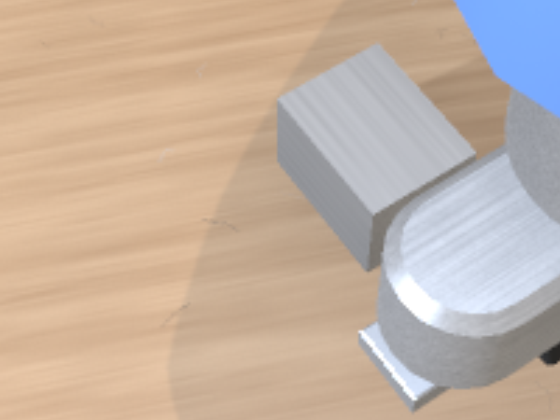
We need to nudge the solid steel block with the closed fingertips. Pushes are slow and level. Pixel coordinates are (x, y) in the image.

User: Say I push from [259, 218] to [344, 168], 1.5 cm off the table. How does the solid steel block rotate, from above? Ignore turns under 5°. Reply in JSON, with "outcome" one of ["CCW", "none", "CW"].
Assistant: {"outcome": "none"}
